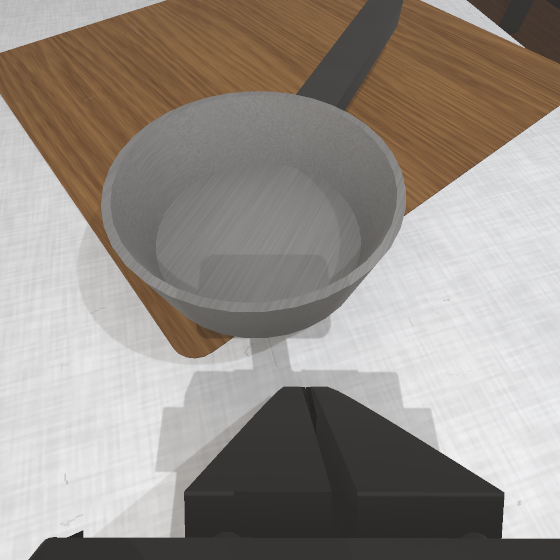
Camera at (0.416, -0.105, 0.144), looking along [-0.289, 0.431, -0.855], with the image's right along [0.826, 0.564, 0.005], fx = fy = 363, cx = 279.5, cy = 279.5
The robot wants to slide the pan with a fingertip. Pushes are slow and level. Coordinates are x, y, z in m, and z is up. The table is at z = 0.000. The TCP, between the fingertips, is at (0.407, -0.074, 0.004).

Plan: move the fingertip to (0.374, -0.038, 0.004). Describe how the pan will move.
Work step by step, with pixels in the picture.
The push goes from (305, 403) to (285, 291).
In the picture, it goes mostly up.
The center of mass is at (270, 199). Projected to the push's height, it's at (270, 214).
The push's line passes through the center of mass.
Pushing up, through the center of mass, slides it with almost no turn.
Answer: It slides along with almost no turn.
